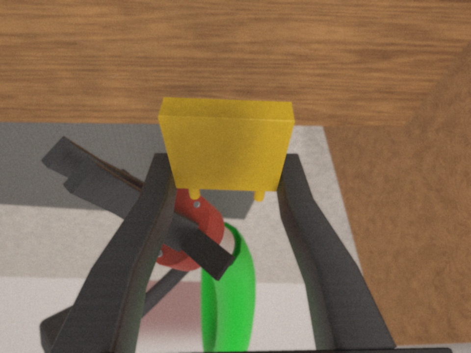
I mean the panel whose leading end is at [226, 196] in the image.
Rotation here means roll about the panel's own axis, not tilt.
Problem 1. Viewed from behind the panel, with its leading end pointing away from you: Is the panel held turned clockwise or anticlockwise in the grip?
Clockwise
